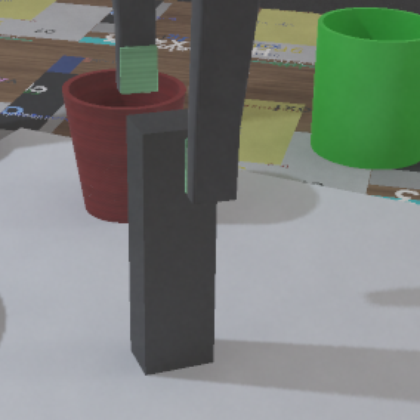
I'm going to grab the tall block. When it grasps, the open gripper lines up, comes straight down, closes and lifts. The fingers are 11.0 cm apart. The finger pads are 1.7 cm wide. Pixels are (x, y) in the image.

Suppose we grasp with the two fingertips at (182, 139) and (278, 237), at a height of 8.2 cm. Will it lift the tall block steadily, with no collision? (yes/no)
no
